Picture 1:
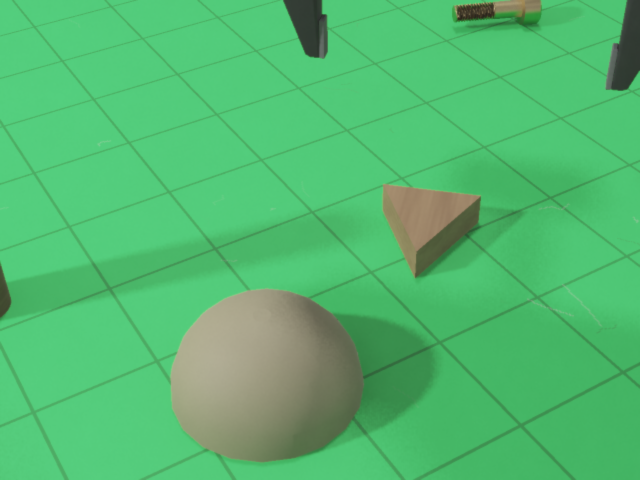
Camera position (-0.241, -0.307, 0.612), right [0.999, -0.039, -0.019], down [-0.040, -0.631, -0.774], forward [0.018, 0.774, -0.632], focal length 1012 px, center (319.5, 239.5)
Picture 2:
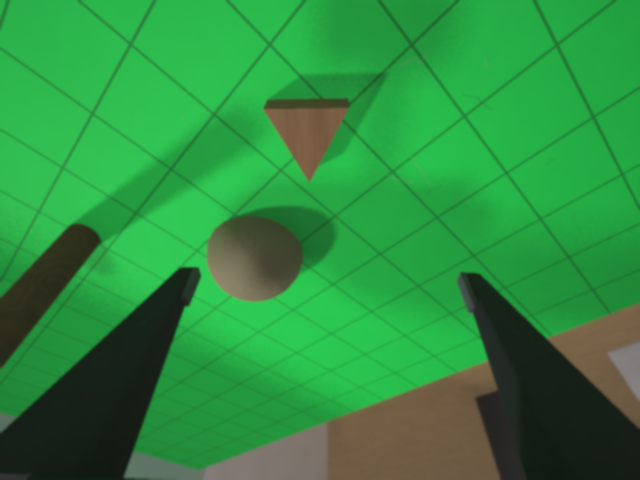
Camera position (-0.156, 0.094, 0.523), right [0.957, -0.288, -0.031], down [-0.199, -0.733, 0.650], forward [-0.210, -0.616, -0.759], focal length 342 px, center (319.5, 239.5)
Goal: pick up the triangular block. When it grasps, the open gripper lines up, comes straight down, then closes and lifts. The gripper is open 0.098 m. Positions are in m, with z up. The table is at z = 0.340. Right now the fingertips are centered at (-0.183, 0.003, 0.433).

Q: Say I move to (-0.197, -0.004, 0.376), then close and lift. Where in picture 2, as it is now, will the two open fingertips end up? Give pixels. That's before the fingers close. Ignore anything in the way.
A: (215, 209) and (400, 211)

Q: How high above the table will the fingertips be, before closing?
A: 0.036 m

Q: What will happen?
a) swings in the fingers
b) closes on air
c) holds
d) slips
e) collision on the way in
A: b
